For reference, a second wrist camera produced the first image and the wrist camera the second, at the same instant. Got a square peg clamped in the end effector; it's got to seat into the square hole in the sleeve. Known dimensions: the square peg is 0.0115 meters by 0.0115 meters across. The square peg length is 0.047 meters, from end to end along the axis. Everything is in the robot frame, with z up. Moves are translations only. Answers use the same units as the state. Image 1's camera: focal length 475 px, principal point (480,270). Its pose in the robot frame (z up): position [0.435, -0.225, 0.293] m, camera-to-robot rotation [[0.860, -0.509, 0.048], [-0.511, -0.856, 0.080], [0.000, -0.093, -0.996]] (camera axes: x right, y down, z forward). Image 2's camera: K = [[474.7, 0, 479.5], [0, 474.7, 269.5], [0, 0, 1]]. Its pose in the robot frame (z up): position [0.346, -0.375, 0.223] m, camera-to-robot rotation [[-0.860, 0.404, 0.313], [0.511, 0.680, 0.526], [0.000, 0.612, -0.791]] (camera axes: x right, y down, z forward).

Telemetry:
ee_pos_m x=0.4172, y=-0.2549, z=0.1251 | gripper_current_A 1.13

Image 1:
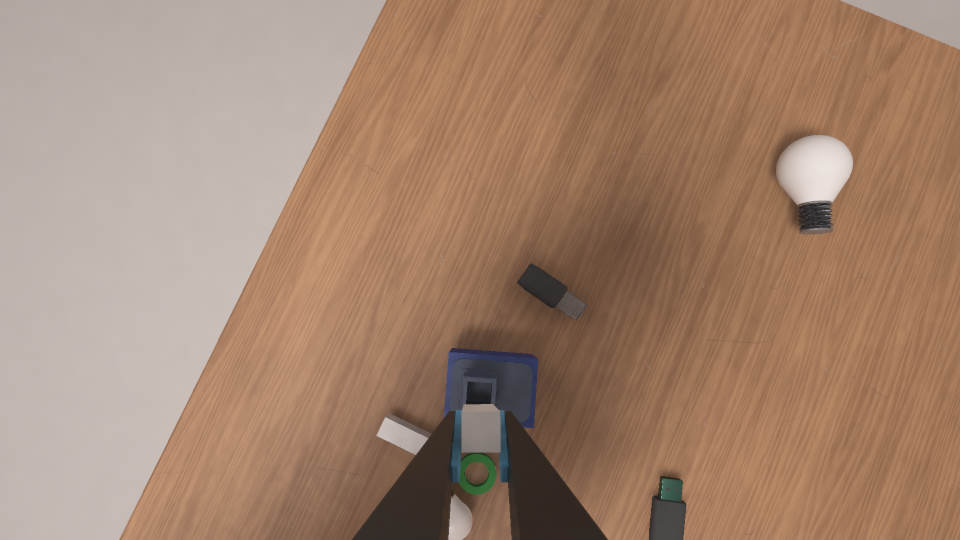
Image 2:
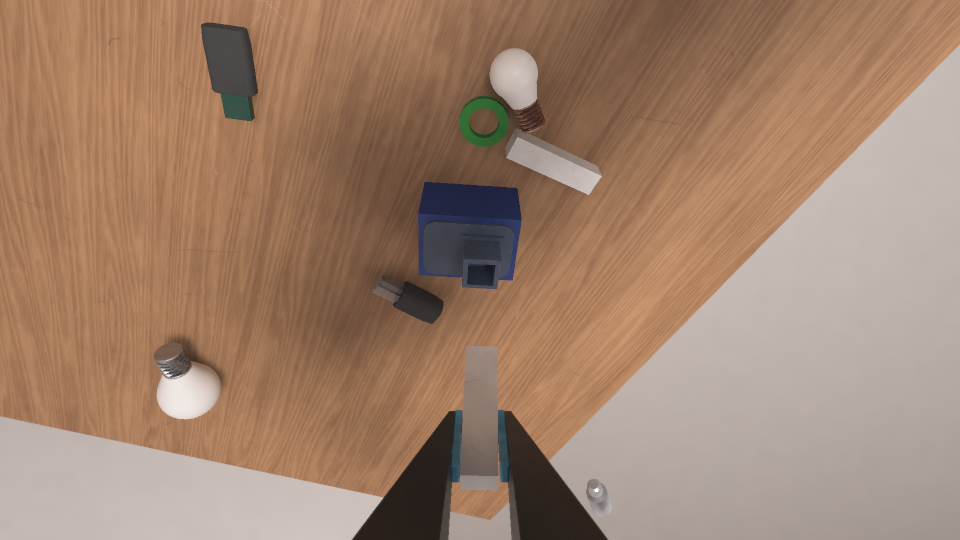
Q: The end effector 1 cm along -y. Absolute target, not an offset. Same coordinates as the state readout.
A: x=0.4172, y=-0.2649, z=0.1251
